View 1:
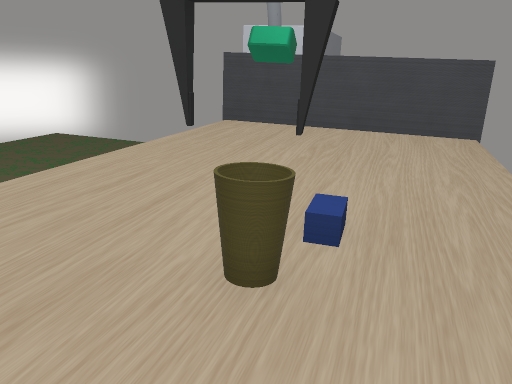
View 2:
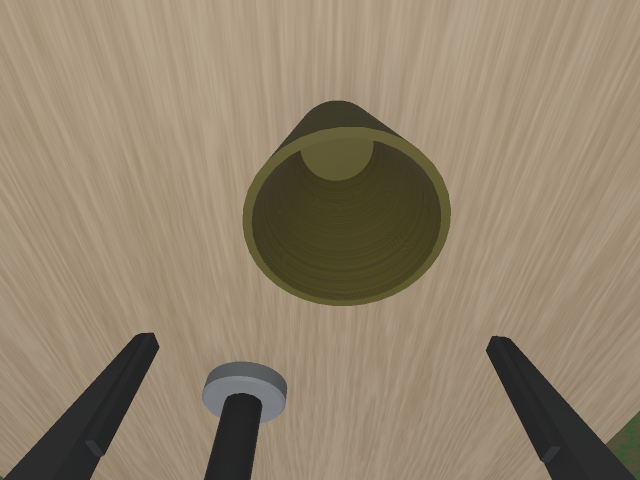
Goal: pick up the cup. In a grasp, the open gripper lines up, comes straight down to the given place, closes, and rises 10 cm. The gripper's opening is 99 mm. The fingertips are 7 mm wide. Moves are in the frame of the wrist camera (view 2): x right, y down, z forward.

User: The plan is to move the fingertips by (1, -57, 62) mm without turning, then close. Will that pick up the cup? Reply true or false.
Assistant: true
